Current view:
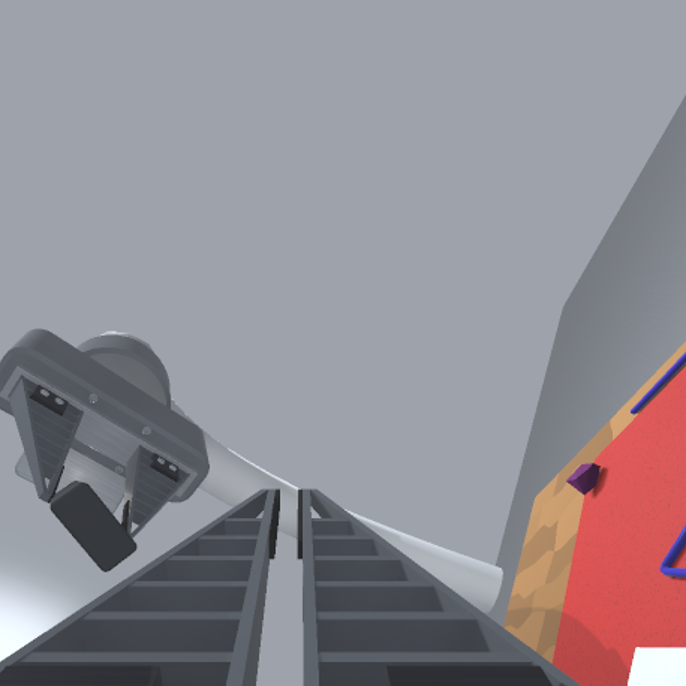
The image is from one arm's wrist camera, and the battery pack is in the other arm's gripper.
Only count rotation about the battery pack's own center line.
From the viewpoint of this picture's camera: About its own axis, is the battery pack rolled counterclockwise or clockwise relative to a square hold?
clockwise
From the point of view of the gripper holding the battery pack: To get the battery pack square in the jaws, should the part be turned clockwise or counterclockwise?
clockwise
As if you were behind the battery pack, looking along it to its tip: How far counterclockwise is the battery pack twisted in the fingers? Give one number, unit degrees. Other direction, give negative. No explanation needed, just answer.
23.9
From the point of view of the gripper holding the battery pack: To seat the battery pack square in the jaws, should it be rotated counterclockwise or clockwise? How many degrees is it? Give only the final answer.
23.9° clockwise
